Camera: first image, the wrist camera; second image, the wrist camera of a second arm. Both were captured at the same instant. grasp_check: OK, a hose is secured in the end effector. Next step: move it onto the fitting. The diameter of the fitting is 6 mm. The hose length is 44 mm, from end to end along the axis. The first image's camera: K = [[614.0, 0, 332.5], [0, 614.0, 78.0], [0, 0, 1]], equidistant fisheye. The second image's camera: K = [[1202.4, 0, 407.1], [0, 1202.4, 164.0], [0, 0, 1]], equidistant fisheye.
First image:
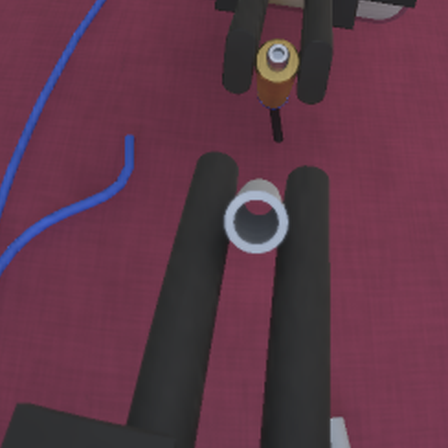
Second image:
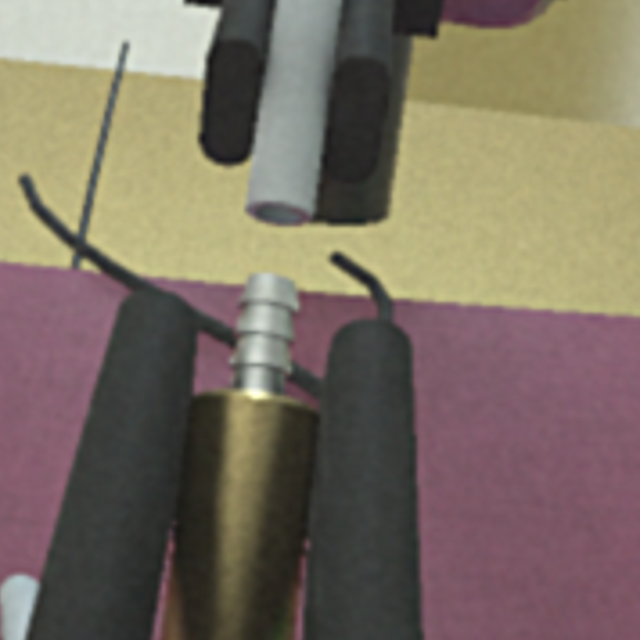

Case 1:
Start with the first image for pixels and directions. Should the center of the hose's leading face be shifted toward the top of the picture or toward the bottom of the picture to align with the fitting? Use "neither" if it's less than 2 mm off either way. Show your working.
Leading end at (259, 200), fitting at (278, 53)
Gap along the axis ≈ 19.1 mm
Pushed straight on, it lands at (260, 194)
Its miss has a component of 141.8 px toward the bottom of the picture
Scale that way ≈ 4.11 px/mm
Offset = 141.8 / 4.11 = 34.5 mm
=> Up

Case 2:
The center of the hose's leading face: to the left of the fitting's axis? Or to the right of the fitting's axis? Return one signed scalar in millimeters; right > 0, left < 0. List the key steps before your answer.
Leading end at (259, 200), fitting at (278, 53)
Gap along the axis ≈ 19.1 mm
Pushed straight on, it lands at (260, 194)
Its miss has a component of 17.2 px left
Scale that way ≈ 4.11 px/mm
Offset = 17.2 / 4.11 = 4.2 mm
=> -4.2
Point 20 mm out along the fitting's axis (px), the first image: (280, 38)
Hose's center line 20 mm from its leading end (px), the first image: (258, 207)
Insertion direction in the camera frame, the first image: [-0.11, 0.13, 0.99]
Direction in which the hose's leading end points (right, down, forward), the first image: [-0.11, 0.13, 0.99]
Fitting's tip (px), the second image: (271, 280)
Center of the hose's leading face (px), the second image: (278, 215)
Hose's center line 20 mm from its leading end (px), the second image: (298, 77)
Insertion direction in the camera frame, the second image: [-0.09, 0.92, -0.39]
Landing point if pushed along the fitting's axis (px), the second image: (259, 358)

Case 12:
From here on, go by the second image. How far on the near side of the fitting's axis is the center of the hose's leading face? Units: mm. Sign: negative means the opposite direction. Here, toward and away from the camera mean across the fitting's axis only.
-34.8
